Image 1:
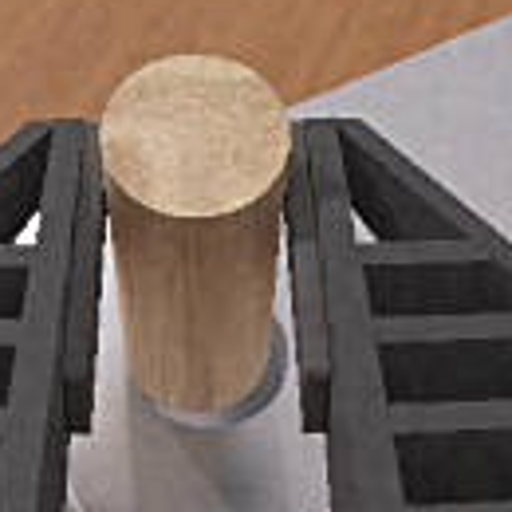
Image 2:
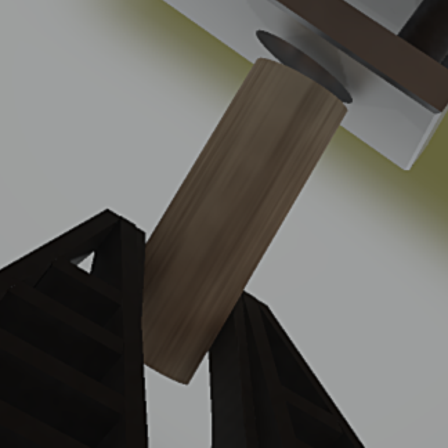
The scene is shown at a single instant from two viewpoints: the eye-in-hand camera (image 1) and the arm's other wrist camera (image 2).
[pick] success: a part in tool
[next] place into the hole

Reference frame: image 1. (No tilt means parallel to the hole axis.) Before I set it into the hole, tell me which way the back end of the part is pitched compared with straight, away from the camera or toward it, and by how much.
Toward the camera by 4°
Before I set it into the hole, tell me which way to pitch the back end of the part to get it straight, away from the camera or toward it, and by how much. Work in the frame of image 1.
Away from the camera by 4°
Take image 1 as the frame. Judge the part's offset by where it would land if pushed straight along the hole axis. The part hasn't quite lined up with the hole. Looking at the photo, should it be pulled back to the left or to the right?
It should be pulled back to the right.
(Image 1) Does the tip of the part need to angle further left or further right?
Further left
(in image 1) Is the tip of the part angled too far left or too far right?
Too far right
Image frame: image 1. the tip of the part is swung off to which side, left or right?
right
